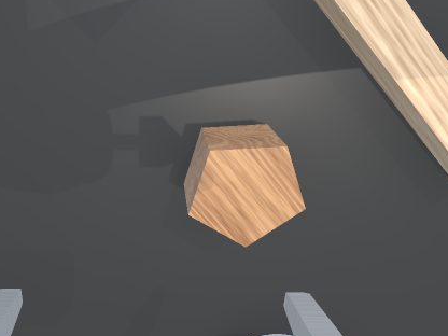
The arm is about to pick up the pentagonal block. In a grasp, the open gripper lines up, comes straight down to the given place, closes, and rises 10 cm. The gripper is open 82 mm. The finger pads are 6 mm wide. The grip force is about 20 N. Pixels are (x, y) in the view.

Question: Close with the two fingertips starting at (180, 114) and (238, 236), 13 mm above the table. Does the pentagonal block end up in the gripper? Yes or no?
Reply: Yes
